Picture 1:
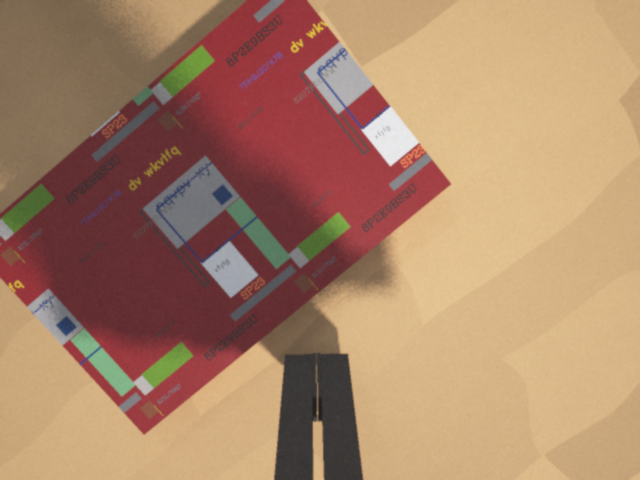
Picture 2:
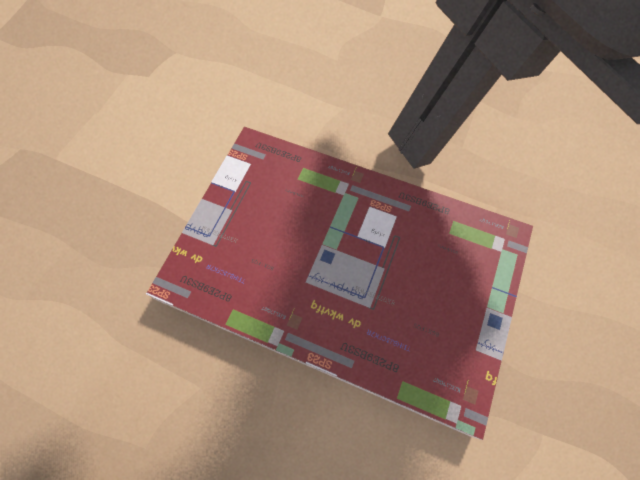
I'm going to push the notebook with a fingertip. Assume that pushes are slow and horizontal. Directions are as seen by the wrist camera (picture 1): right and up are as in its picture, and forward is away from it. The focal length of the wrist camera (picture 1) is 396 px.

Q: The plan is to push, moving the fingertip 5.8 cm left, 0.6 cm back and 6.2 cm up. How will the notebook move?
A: It slides, and turns clockwise by about 30° (seen from above).

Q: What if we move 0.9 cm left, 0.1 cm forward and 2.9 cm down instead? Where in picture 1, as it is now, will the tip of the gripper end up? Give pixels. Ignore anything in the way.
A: (294, 436)
